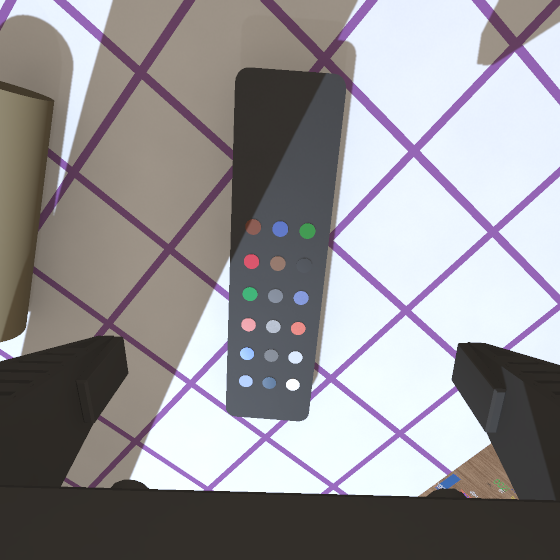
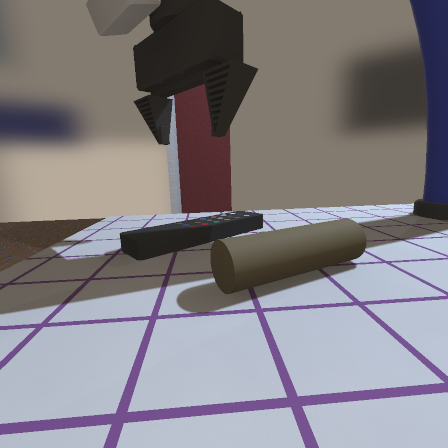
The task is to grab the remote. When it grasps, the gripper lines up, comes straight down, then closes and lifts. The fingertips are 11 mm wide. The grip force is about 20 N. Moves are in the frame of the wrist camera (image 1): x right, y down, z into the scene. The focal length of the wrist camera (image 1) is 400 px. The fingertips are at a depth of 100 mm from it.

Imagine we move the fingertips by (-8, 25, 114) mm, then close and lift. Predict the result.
It's held firmly, and lifts cleanly.

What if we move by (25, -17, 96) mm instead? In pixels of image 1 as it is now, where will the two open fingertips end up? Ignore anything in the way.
(251, 284) and (419, 286)

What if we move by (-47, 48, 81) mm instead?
(91, 426) and (270, 430)

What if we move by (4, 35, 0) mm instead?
(142, 494) and (470, 504)

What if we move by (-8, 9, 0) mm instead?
(95, 389) and (421, 396)

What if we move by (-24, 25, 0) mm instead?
(30, 454) and (356, 462)

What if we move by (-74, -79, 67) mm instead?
(12, 136) and (206, 137)
